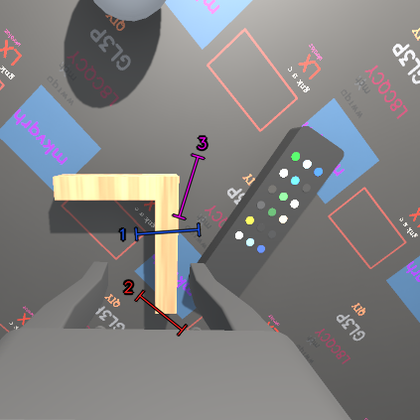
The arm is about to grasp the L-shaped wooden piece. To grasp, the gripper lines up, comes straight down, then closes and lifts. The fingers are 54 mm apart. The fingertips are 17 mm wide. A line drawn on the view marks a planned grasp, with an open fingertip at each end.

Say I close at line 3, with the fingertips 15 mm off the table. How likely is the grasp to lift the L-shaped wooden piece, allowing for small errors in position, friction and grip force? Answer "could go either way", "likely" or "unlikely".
unlikely
